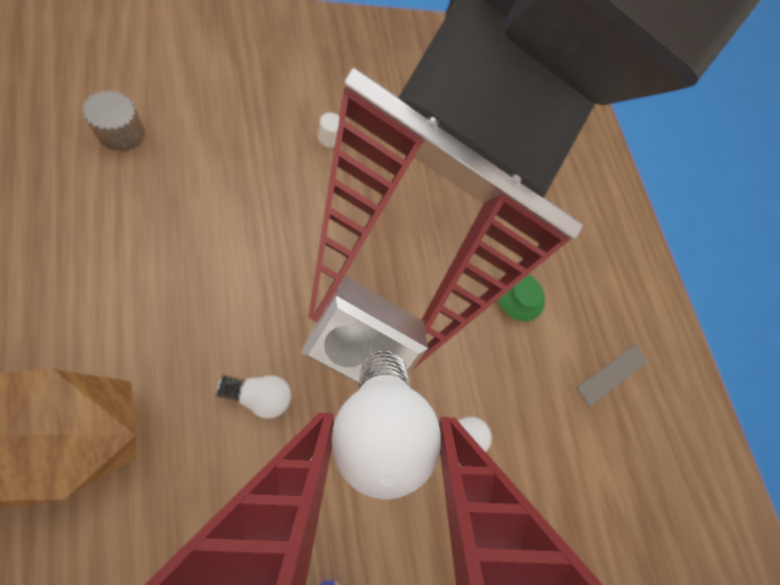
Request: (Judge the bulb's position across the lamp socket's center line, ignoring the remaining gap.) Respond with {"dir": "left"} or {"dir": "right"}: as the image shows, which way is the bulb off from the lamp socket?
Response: {"dir": "right"}
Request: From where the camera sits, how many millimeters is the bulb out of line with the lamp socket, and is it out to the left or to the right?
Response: 12 mm, to the right
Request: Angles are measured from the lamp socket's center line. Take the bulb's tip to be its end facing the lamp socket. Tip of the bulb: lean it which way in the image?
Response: Right
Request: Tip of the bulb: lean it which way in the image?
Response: Right
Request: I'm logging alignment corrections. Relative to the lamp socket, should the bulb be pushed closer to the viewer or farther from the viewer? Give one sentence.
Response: It should be pushed closer to the viewer.
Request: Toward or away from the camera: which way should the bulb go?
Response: Toward the camera
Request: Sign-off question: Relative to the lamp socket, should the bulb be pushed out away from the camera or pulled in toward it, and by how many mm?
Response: In toward the camera, 2 mm
